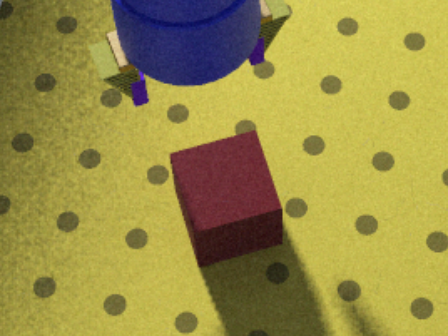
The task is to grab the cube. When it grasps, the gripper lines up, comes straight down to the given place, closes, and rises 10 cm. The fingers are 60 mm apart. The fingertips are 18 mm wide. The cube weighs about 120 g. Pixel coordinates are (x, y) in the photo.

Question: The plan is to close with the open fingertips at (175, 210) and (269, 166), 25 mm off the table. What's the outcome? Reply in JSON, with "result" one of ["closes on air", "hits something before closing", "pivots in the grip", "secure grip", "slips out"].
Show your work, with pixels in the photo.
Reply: Way in: clear.
The fingers overlap it by 26 mm from their tips.
Width at the pads: 54 mm
Once gripped, the pads press on it about 10° from head-on.
Weight: about 120 g
Center of mass: (226, 199), 8 mm horizontally from the middle of where it's gripped
The pads can hold that.
Answer: {"result": "secure grip"}
